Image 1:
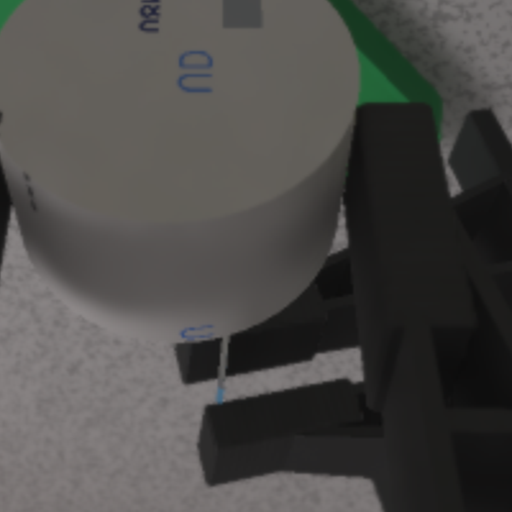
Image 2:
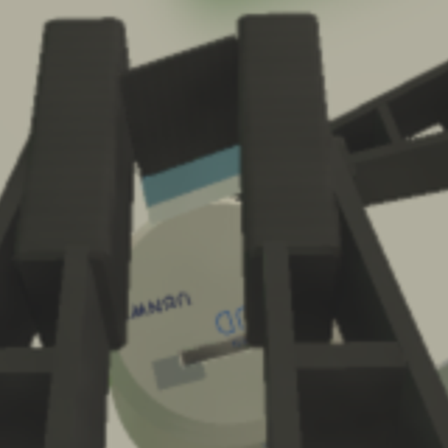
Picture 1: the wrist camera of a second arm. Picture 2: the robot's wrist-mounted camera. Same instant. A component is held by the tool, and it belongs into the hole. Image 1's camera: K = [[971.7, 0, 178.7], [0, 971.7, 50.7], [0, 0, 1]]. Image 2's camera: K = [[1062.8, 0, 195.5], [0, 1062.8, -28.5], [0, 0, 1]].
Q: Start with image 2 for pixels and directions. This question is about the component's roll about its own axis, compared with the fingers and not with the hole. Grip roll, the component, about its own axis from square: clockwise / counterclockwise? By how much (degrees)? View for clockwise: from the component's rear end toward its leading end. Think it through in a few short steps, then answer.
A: Across its leading end, its midline runs from (149, 221) to (244, 186)
Square in the fingers, that would run from (146, 205) to (248, 202)
So it's rolled about 20° counterclockwise
So: counterclockwise, 20 deg
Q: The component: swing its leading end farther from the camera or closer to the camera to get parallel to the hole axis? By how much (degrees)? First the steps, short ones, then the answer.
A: If it were straight, the component would be seen about 27° from end-on
It's seen about 28° from end-on
Its rear end leans 28 - 27 = 1° farther from the camera, so its leading end points closer to the camera
So: farther, 1 deg
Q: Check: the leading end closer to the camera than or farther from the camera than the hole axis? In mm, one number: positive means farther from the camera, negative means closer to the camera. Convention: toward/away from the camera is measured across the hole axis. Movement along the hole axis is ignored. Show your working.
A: Image 2: leading end at (197, 203), hole at (222, 348)
Image 1: leading end at (224, 344), hole at (227, 192)
Let g be the gap along the axis, d the offset away from image 2's camera, and s the offset to the right in image 2
s ≈ -2.9 mm
In image 2 it looks 15.1 mm out along the axis: 0.34 g + 0.94 d + 0.02 s = 15.1
In image 1 it looks 24.1 mm out along the axis: 0.57 g + 0.21 d + 0.79 s = 24.1
Solving: g = 46.6 mm, d = -0.7 mm
So: -0.7
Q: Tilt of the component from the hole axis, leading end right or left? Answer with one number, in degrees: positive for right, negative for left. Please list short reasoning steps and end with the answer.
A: Leading end at (197, 203)
20 mm back along its center line: (184, 104)
If it were straight, that would be at (193, 107)
The difference has a component of 9.7 px left
At about 10.36 px/mm, that's 9.7 / 10.36 = 0.9 mm
Its rear end leans asin(0.9 / 20) = 3° that way, so its leading end points right
So: 3
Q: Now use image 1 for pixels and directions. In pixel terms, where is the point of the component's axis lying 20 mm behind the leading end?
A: (220, 392)
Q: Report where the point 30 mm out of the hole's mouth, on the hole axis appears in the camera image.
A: (226, 311)
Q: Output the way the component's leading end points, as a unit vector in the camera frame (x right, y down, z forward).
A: [0.00, -0.65, -0.76]
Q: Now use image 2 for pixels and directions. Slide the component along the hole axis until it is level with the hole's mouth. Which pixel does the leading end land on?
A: (202, 352)
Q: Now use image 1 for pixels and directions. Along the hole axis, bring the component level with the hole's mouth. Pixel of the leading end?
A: (226, 173)
